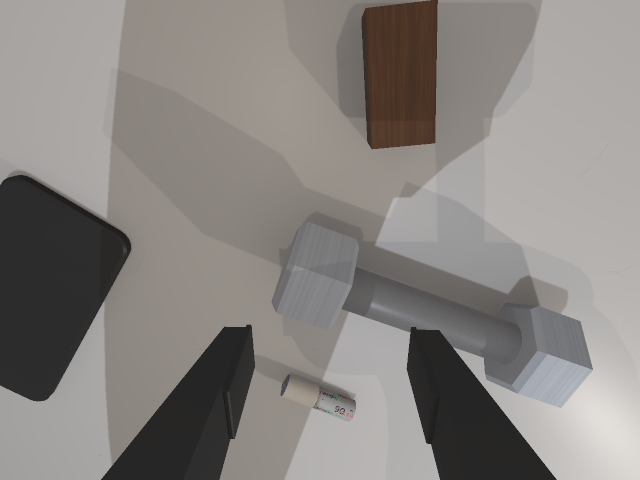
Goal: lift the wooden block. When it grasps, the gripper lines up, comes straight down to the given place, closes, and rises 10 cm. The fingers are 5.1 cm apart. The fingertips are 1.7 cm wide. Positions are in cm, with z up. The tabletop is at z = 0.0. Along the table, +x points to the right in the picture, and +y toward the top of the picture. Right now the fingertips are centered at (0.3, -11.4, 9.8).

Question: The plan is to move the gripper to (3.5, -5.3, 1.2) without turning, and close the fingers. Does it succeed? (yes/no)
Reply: yes
